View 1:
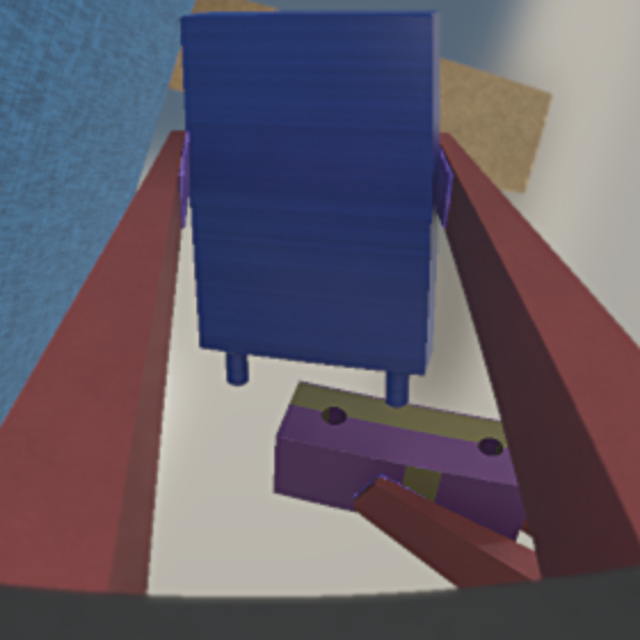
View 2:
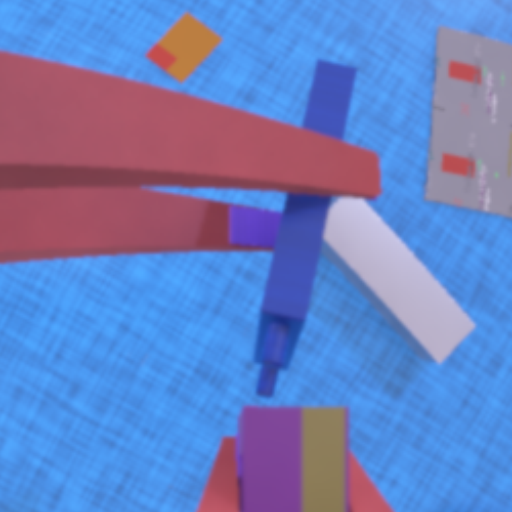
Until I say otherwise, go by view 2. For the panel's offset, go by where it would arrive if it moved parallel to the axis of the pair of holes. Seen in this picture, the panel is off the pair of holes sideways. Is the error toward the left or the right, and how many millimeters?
Toward the left, 4 mm
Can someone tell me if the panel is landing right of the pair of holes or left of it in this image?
It's landing left of it.
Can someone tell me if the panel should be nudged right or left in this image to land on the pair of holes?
It should be nudged right.
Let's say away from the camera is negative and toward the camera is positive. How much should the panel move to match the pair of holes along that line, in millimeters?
+19 mm
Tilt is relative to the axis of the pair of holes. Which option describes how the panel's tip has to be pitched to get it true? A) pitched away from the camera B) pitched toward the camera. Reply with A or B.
A
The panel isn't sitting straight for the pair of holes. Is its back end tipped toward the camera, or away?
Away
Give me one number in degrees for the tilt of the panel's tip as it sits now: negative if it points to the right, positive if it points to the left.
+12°
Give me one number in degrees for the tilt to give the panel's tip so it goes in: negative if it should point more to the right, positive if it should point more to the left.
-12°
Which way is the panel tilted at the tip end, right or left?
Left
